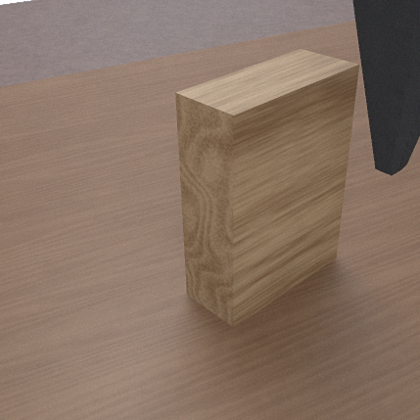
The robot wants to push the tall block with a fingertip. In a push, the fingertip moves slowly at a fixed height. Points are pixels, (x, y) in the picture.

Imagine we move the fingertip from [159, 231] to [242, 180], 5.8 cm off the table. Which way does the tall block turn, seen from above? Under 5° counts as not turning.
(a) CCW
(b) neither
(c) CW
b
